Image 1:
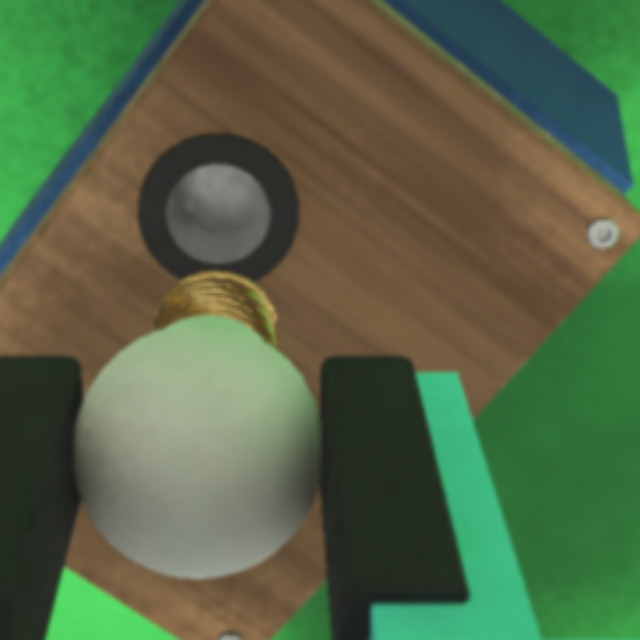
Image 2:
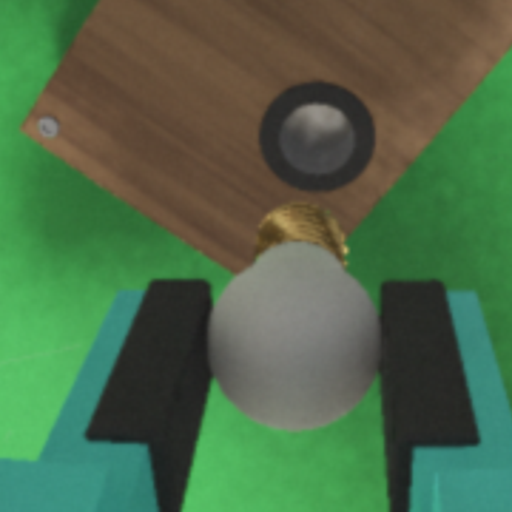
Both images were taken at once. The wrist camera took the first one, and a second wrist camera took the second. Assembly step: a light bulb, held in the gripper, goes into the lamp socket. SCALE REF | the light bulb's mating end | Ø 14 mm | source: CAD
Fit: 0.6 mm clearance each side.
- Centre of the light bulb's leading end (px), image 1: [216, 326]
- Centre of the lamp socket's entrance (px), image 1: [218, 214]
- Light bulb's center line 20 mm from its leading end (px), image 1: [205, 406]
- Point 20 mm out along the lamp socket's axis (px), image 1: [212, 260]
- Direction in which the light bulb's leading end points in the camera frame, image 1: [0.01, -0.32, 0.95]
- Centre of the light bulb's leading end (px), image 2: [300, 240]
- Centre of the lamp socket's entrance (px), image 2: [317, 139]
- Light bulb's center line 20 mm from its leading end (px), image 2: [296, 307]
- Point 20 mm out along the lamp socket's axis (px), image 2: [314, 178]
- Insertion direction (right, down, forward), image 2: [0.00, -0.41, 0.91]
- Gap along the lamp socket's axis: 43.5 mm
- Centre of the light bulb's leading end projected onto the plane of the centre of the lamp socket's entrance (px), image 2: [309, 142]
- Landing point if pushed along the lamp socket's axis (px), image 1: [228, 211]

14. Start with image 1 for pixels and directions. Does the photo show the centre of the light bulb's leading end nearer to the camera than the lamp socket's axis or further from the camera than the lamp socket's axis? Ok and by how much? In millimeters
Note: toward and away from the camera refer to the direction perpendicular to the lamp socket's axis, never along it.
Nearer, 0.7 mm

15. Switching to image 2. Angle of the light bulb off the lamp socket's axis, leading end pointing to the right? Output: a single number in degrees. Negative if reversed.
-1
